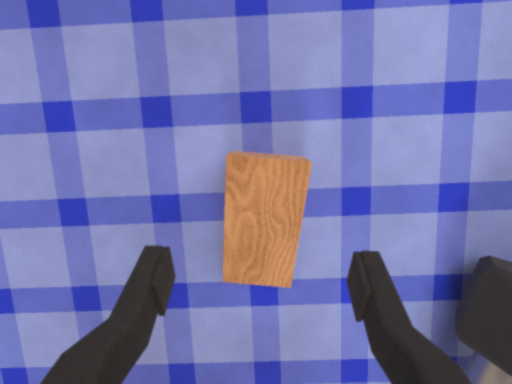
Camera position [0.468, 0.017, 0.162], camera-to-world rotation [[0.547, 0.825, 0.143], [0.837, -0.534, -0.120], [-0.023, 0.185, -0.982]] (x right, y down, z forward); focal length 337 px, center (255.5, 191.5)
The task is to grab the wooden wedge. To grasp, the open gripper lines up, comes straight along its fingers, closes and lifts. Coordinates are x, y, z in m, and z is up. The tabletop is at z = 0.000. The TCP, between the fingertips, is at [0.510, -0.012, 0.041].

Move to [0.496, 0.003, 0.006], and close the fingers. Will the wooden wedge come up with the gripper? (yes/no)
yes
